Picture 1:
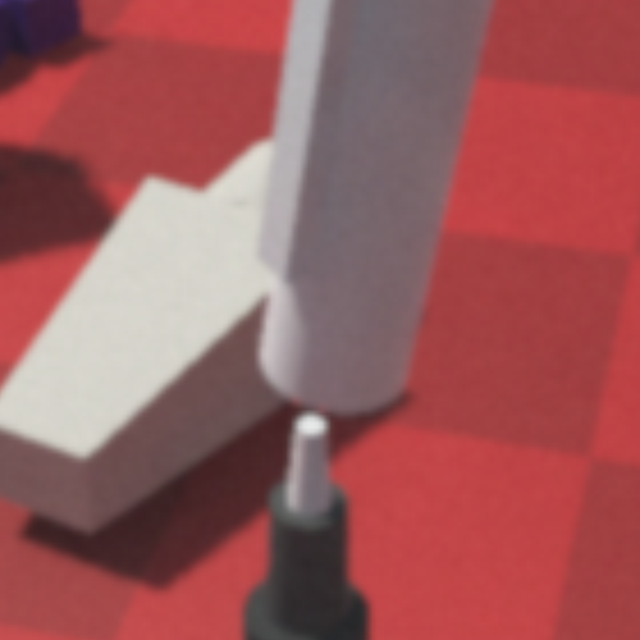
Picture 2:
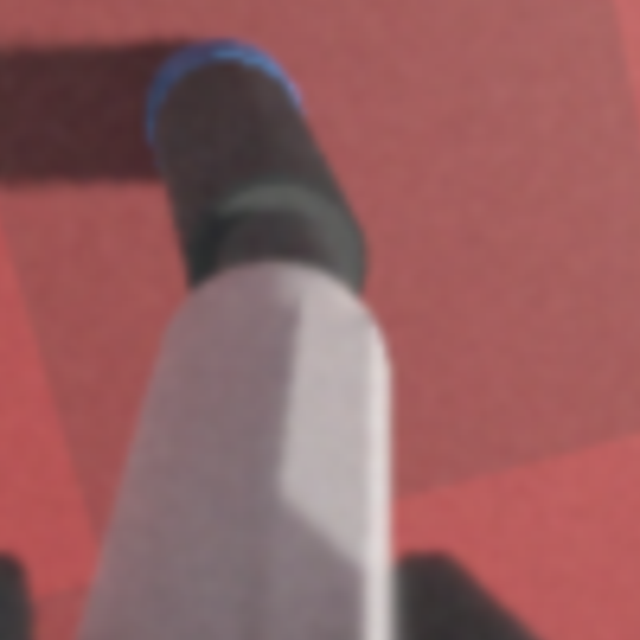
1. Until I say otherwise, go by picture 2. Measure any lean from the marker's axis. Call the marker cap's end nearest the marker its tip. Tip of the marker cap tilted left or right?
Right
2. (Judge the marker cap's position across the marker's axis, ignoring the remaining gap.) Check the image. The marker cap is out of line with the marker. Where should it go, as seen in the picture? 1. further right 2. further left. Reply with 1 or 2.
1
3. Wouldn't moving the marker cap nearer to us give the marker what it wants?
No
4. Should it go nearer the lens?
No
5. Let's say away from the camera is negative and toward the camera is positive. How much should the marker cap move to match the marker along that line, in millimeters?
-3.1 mm
